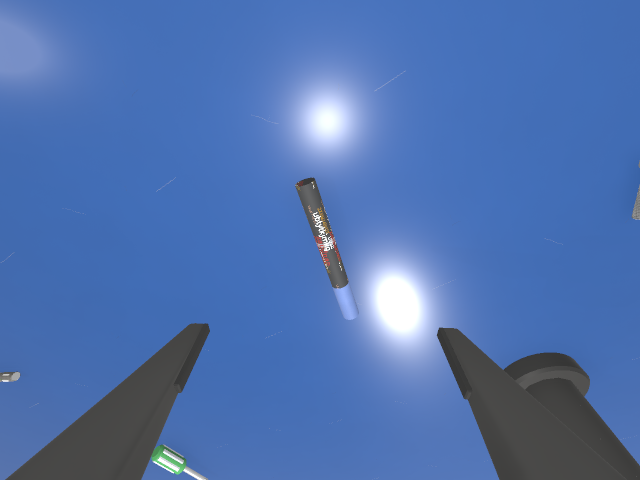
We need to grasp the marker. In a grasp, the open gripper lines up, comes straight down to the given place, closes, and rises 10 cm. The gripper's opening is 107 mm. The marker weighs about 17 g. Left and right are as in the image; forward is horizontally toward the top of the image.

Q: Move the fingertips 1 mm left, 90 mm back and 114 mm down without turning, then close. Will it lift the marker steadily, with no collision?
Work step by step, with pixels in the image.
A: Open fingertips: [267, 304] and [377, 306]
Their height above the table: 7 mm
Way in: clear.
The fingers overlap it by 9 mm from their tips.
Width at the pads: 16 mm
Once gripped, the pads press on it about 5° from head-on.
Weight: about 17 g
Center of mass: [331, 256], 60 mm horizontally from the middle of where it's gripped
The pads can hold that.
Answer: Yes.

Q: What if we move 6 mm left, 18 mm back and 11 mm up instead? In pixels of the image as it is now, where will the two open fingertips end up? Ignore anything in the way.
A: [194, 371] and [423, 376]

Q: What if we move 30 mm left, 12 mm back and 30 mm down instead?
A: [181, 302] and [364, 305]

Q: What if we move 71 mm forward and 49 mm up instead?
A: [50, 260] and [600, 268]

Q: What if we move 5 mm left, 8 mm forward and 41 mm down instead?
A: [223, 263] and [407, 266]

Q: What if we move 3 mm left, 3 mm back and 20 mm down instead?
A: [217, 302] and [417, 306]

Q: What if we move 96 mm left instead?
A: [9, 323] and [232, 327]

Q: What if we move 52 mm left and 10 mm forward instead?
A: [92, 309] and [326, 313]

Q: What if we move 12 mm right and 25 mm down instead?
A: [247, 292] and [443, 295]
